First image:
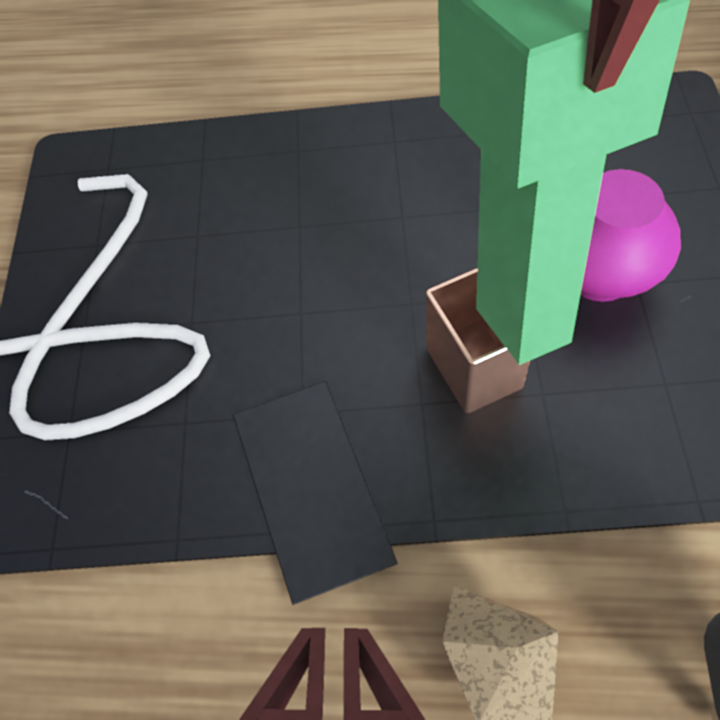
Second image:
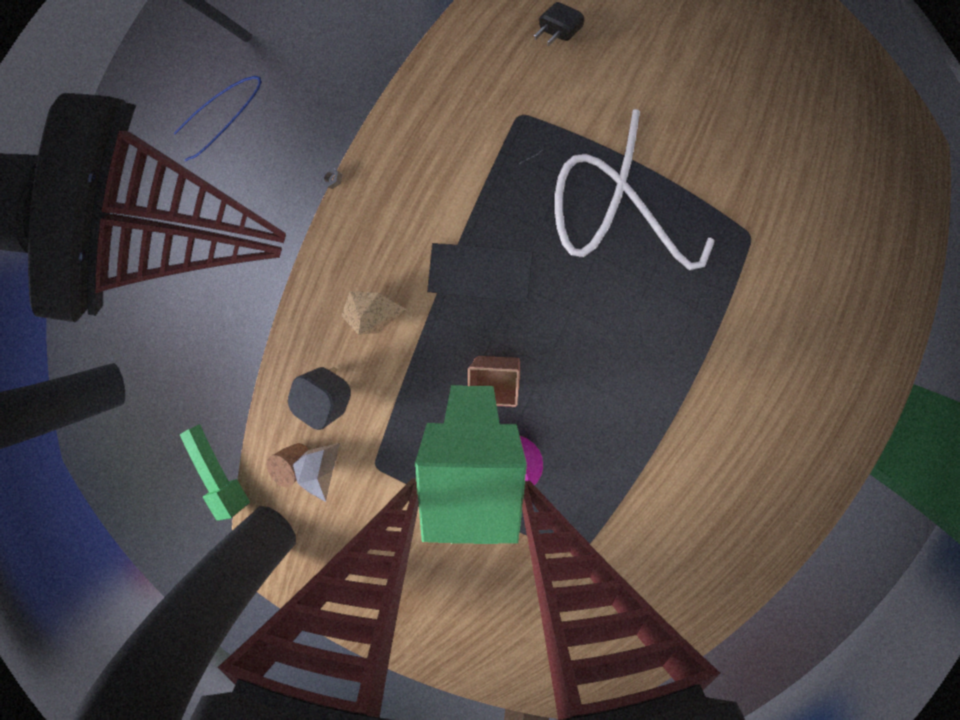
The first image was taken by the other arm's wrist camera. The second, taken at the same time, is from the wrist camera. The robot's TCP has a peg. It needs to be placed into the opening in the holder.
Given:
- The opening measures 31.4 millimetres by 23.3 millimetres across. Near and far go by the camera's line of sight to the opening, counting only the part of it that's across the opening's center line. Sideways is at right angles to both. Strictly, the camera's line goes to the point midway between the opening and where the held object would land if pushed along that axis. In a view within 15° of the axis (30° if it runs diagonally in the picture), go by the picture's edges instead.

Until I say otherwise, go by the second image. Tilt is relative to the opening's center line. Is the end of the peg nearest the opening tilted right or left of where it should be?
left
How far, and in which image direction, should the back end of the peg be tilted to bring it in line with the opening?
9° to the left
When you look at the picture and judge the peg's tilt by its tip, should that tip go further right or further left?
The tip should go further right.
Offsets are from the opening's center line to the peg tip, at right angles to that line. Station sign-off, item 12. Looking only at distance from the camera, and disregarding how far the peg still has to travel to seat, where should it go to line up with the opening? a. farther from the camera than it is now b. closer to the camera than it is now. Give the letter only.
b
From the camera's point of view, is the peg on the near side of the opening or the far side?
The far side.
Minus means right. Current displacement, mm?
9.6 mm
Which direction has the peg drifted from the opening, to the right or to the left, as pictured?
It has drifted to the left.
